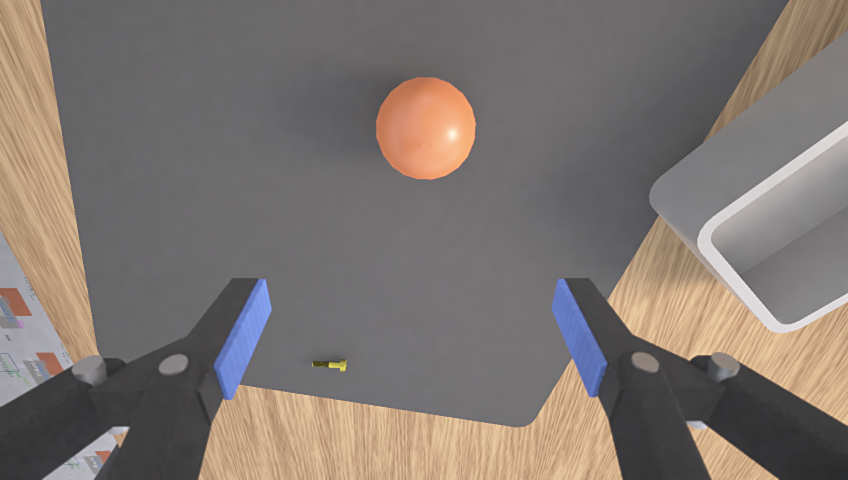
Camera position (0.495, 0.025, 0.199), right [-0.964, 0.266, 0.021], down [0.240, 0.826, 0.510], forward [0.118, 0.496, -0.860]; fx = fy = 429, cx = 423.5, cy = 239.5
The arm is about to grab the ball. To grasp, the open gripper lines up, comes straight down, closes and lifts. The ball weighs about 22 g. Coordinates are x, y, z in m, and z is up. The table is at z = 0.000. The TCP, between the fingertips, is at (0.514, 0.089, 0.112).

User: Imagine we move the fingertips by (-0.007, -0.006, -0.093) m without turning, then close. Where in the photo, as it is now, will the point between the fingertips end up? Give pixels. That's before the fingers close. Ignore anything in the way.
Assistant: (424, 146)

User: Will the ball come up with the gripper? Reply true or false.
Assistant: true

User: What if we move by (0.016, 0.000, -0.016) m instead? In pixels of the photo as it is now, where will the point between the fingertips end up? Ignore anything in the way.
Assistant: (359, 271)

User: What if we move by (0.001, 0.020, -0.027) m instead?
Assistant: (427, 289)

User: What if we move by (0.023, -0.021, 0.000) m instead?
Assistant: (294, 248)
